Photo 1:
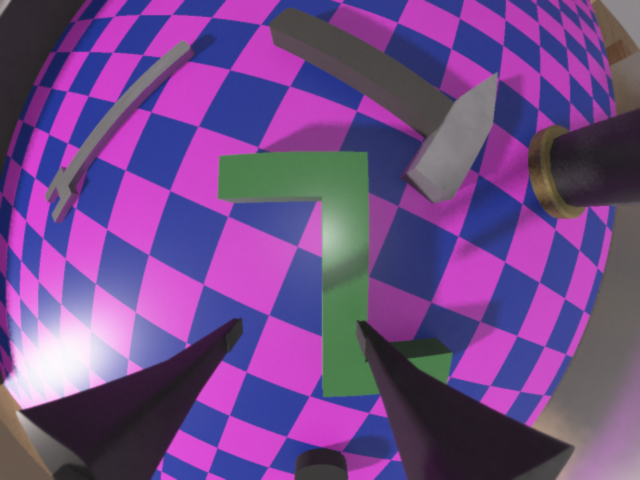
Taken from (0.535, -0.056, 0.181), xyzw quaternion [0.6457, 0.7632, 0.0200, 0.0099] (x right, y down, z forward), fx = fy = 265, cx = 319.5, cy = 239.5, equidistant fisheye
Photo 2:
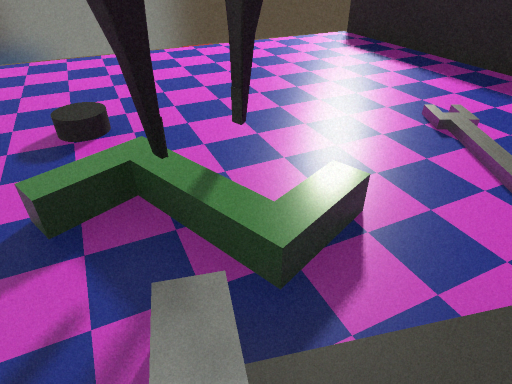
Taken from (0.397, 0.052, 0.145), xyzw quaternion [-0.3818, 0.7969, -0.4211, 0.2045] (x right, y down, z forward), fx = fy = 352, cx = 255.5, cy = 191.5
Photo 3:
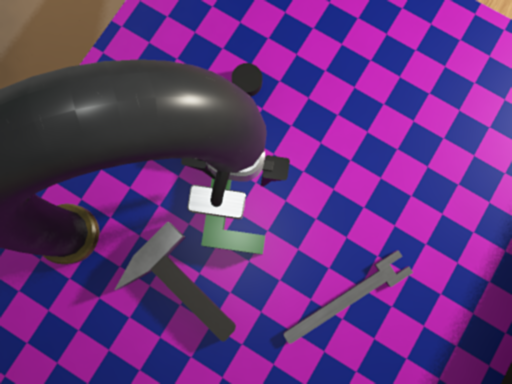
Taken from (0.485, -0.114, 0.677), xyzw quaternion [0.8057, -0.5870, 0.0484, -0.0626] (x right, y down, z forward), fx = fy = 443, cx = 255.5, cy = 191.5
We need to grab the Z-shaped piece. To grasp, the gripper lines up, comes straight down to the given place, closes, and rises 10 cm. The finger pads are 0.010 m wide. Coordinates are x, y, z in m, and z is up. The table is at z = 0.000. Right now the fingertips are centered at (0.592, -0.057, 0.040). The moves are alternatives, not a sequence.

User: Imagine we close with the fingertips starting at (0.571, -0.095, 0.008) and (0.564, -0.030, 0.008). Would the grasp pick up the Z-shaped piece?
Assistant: No

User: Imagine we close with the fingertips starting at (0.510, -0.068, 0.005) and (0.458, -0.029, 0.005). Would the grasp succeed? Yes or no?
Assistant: No

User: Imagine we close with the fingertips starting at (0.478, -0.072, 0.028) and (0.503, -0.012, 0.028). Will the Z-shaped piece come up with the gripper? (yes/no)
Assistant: no

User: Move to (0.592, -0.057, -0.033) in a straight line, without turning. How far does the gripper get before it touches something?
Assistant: About 0.012 m

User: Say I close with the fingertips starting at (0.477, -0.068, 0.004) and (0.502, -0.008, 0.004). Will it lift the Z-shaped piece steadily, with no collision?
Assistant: No

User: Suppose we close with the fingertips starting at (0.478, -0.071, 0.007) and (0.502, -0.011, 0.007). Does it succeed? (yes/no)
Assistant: no

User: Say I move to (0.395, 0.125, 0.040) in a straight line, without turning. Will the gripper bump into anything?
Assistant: No.

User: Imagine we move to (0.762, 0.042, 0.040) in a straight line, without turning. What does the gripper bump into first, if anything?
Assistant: Nothing

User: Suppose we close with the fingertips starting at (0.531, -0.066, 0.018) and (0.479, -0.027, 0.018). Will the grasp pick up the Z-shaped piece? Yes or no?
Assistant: Yes

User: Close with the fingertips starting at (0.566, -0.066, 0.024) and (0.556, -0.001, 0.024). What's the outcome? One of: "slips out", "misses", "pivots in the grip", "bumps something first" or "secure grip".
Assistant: secure grip

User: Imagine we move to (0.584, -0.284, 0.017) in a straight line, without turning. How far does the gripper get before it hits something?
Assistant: All the way

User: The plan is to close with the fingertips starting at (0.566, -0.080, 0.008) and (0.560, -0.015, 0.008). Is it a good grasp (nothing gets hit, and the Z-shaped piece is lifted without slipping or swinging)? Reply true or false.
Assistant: true

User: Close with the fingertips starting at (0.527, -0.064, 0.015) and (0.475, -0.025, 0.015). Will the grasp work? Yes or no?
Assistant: Yes

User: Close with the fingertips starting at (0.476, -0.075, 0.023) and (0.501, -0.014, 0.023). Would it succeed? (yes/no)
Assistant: no
